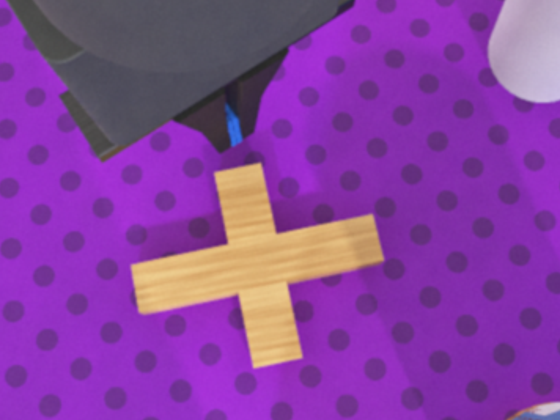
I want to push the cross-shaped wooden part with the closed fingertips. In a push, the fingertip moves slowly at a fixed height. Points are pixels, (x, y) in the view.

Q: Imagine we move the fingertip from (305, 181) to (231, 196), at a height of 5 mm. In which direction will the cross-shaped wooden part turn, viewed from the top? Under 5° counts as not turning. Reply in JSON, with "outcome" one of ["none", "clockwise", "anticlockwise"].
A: {"outcome": "anticlockwise"}
